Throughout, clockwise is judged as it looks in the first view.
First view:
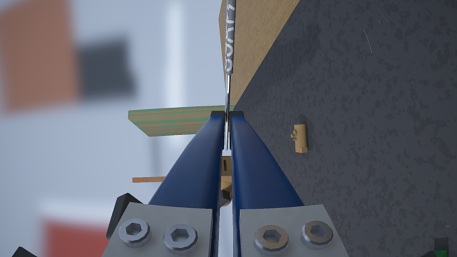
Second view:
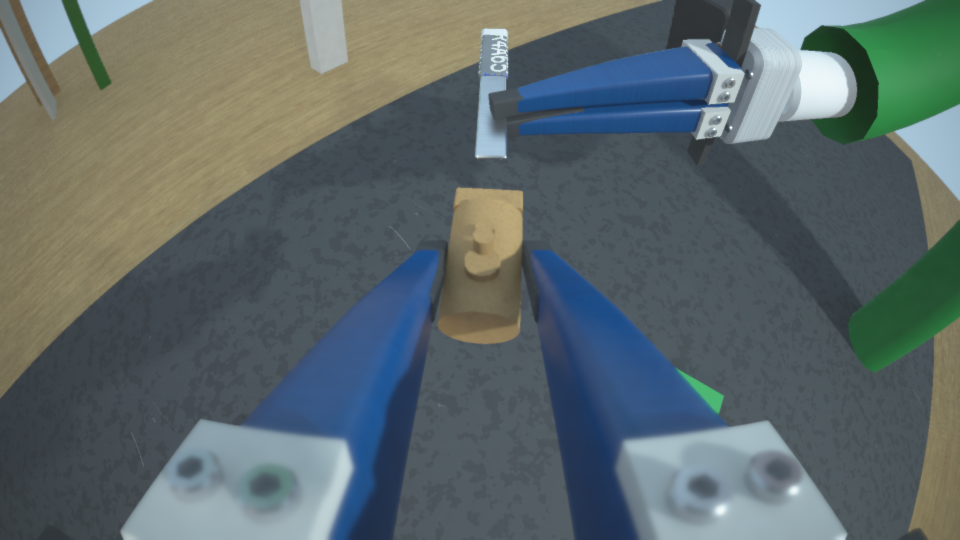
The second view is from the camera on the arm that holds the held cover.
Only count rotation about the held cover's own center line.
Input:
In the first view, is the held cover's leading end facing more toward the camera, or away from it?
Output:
toward
